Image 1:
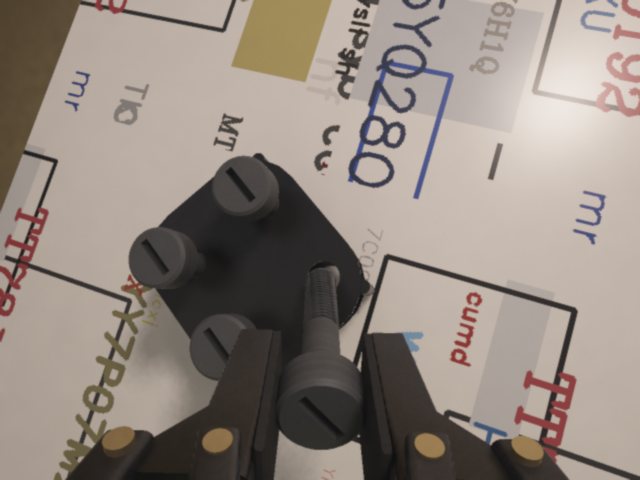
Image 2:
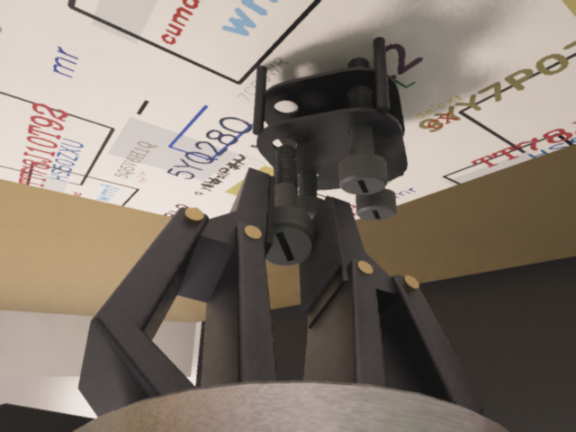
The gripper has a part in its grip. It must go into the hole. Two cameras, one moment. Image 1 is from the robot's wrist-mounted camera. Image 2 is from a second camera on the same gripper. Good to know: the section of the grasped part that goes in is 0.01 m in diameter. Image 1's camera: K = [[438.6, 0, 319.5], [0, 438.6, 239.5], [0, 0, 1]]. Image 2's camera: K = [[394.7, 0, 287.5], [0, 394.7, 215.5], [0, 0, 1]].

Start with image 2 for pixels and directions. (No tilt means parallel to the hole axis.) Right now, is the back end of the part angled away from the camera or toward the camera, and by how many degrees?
Toward the camera, 32 degrees
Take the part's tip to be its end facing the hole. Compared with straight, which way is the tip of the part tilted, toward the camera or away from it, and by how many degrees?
Away from the camera, 32°
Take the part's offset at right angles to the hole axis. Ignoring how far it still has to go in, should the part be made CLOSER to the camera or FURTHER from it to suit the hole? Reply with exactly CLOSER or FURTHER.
FURTHER
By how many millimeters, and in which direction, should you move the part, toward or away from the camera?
1.5 mm away from the camera
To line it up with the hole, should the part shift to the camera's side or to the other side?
the other side
